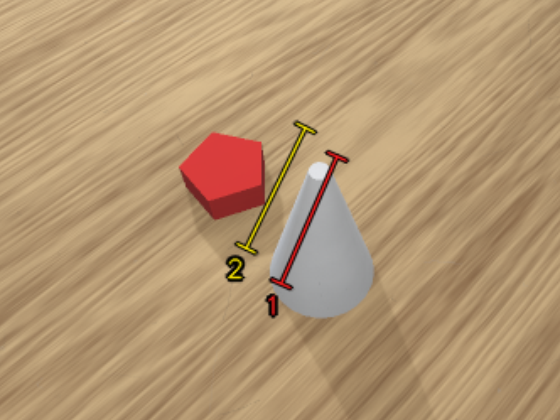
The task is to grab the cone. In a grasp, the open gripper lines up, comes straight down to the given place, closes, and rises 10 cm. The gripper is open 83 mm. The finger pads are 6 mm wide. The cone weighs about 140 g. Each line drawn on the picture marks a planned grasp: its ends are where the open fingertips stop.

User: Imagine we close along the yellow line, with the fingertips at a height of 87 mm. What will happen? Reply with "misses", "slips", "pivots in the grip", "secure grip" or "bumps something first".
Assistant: misses
